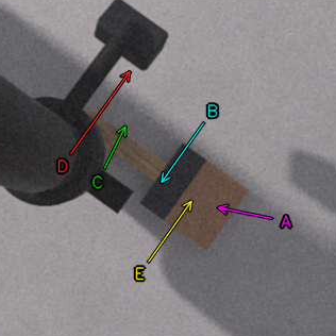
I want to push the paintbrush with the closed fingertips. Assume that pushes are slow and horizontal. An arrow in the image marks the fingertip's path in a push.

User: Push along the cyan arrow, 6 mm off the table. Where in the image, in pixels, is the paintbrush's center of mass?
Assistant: (166, 176)

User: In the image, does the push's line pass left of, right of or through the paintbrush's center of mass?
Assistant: Through it

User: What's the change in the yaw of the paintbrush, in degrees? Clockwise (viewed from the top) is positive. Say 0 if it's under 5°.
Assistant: 0
